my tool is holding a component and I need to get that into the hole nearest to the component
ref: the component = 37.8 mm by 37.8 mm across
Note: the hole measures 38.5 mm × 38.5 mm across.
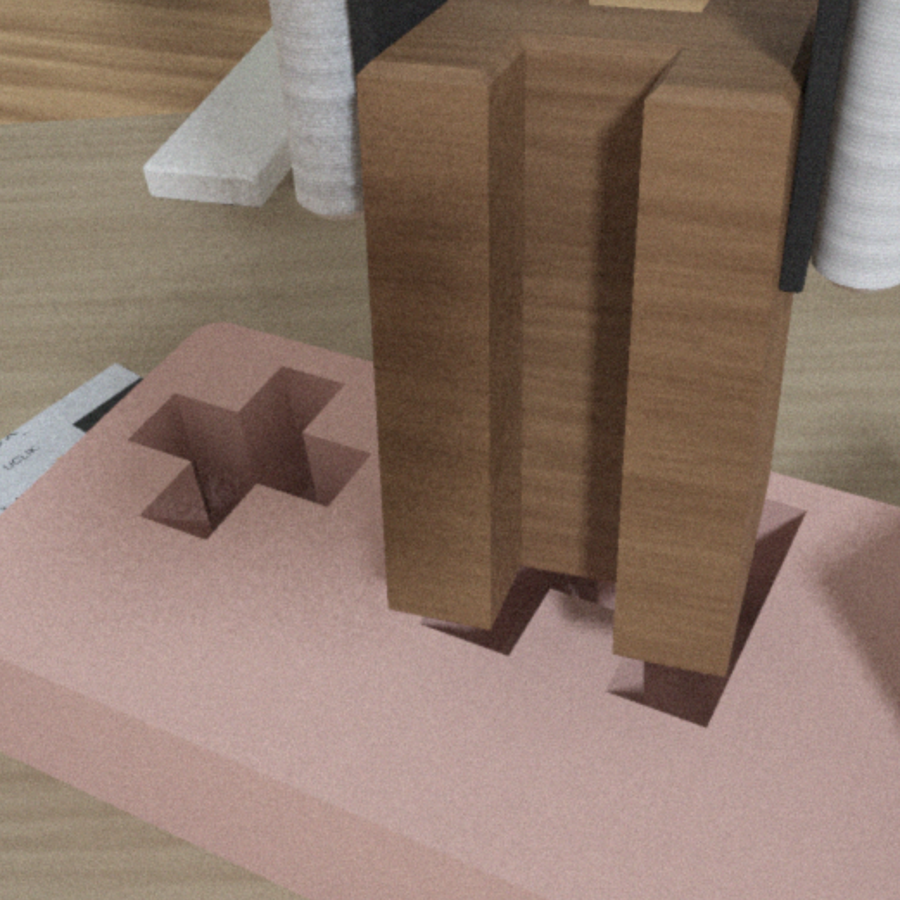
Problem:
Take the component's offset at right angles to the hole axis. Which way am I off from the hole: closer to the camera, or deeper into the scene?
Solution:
Closer to the camera.
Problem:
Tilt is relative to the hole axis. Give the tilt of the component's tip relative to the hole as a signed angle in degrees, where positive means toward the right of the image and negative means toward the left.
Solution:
-3°
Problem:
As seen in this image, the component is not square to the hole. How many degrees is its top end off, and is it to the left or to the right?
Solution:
3 degrees, to the right
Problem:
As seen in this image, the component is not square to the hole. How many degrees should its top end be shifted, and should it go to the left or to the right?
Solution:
3 degrees, to the left
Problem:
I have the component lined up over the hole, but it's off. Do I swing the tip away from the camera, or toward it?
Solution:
Away from the camera.
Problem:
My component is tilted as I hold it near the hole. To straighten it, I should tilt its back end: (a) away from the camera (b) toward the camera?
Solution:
b
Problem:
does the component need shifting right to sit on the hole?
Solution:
yes
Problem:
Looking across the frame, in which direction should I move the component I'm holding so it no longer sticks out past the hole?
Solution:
To the right.
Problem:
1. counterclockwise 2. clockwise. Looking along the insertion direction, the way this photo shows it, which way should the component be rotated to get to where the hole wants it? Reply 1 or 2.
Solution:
2
